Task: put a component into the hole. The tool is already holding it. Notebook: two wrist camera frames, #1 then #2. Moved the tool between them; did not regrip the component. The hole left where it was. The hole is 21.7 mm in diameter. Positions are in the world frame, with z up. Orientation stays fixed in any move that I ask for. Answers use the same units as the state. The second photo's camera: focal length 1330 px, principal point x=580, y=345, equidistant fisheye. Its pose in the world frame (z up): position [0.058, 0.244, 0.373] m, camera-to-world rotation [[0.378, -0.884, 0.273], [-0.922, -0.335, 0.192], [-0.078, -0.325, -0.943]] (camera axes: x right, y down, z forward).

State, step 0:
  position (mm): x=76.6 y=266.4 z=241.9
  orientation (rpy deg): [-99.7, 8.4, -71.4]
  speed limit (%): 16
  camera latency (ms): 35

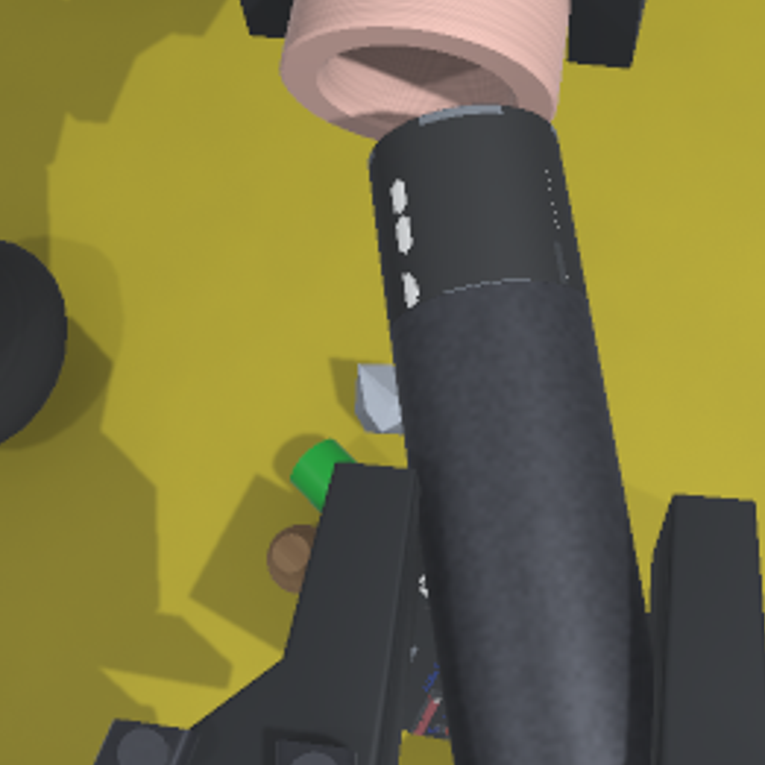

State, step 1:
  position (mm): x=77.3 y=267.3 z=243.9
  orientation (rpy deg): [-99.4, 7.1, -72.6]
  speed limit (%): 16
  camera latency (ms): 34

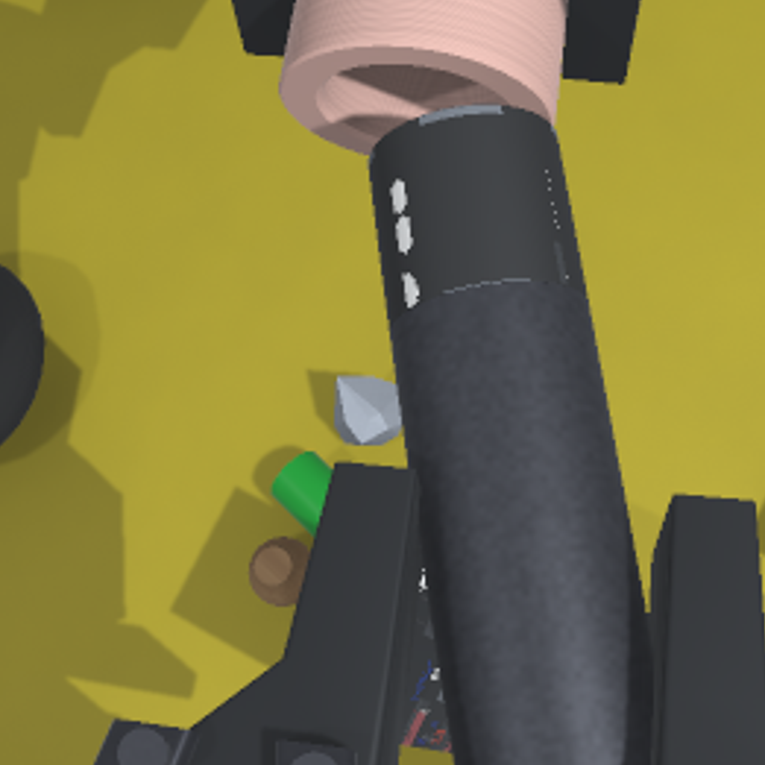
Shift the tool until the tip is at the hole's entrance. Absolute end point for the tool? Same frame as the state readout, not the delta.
x=80.6 y=275.0 z=242.4
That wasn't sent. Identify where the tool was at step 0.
x=76.6 y=266.4 z=241.9
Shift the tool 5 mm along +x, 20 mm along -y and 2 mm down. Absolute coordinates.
x=82.3 y=247.3 z=241.9
